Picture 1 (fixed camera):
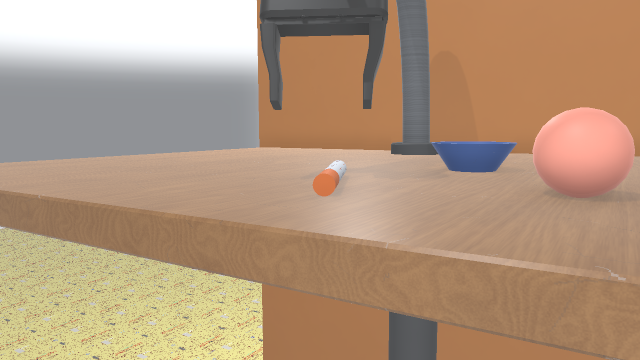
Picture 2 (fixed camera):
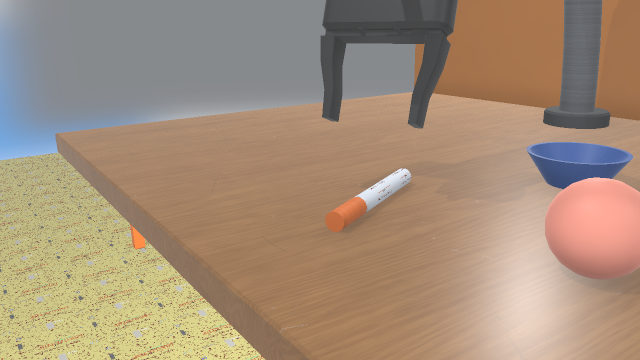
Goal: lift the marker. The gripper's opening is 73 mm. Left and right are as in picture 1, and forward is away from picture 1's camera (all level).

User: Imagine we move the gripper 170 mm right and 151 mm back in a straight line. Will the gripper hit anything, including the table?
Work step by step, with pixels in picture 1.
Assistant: Path of the gripper's tip: [321, 104] to [623, 91]
Height above the table: 68 mm to 68 mm
Nothing is in the way.
Answer: No
